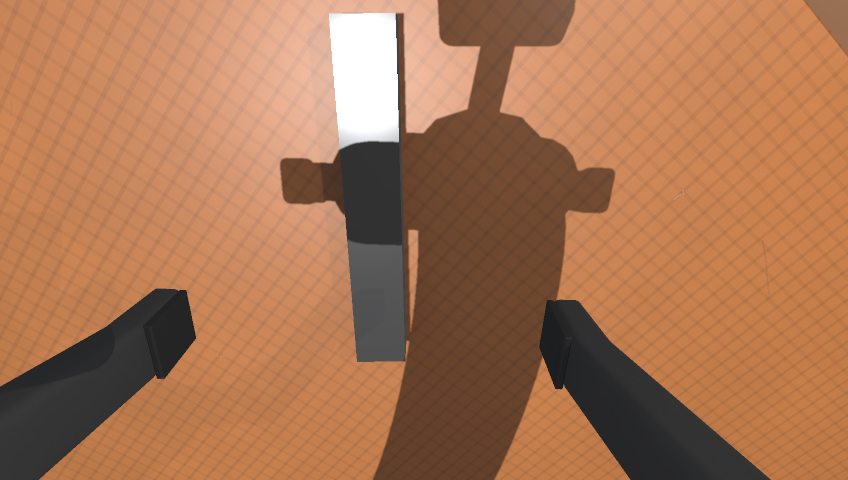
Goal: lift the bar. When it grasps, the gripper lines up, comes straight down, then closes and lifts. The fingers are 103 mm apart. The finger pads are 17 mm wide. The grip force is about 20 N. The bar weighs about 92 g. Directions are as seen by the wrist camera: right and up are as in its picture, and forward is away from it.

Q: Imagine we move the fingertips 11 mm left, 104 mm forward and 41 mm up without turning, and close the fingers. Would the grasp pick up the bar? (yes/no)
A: yes

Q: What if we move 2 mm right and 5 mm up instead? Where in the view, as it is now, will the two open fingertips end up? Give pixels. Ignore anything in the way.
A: (198, 297) and (548, 307)

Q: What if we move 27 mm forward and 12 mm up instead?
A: (232, 266) and (523, 274)
